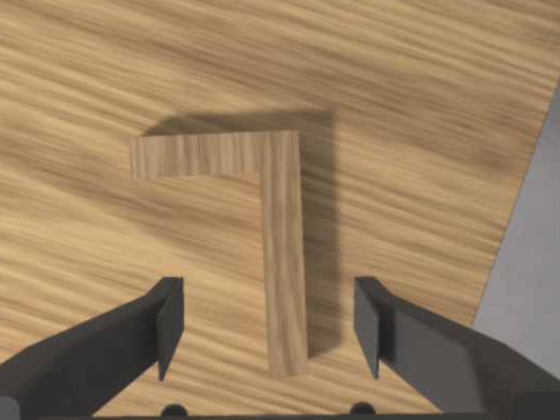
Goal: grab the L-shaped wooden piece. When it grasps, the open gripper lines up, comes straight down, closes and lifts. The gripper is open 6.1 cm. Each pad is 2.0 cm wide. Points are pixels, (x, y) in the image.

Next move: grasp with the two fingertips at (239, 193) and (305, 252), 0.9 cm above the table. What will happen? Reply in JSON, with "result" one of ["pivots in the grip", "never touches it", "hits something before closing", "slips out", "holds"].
{"result": "hits something before closing"}
